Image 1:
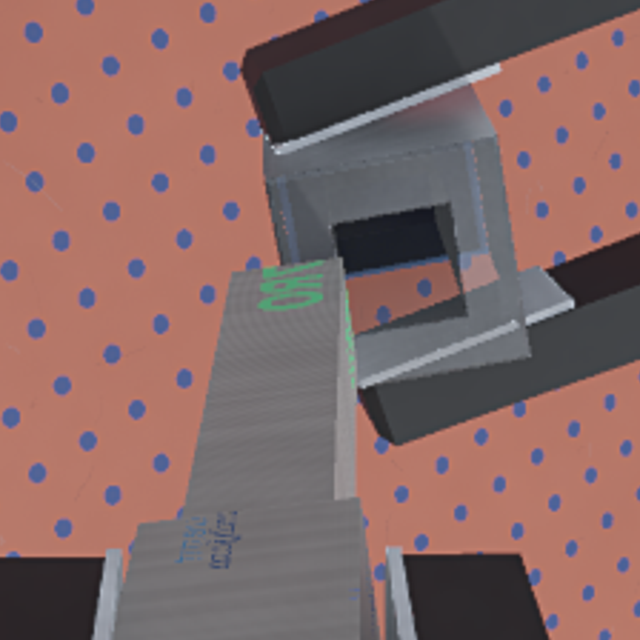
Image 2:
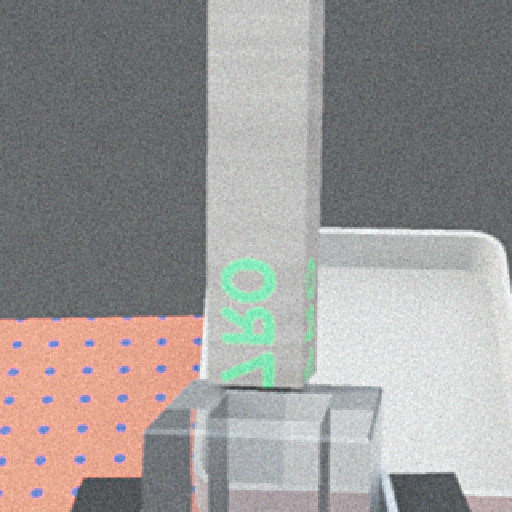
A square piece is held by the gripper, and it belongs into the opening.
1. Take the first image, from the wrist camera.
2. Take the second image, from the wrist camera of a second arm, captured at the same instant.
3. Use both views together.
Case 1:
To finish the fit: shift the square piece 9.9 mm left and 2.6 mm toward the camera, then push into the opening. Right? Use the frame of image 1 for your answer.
No. That move goes the wrong way. Tilt the square piece's back end 3.1 deg right, pivoting on its leading end. Twist it 2.1 deg counterclockwise, as seen from its back end. Move the square piece 9.9 mm right and 2.6 mm toward the camera. Then guide it straight in.
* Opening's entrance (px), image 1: (399, 271)
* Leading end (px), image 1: (294, 317)
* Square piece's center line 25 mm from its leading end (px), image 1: (284, 418)
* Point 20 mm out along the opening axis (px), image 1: (417, 342)
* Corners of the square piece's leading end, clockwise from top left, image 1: (231, 271), (341, 257), (356, 361), (248, 375)
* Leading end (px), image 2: (263, 377)
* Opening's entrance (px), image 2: (271, 405)
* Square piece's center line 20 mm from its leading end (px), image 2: (265, 185)
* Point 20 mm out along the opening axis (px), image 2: (272, 197)
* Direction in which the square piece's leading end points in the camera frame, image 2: [-0.01, 0.98, 0.19]
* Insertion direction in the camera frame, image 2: [0.00, 0.97, 0.24]
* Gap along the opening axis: 0.4 mm
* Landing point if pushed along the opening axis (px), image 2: (263, 381)
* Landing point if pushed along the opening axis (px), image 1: (294, 315)
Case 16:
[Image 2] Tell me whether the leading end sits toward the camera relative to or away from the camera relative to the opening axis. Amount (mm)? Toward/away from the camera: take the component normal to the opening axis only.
Away, 10.2 mm
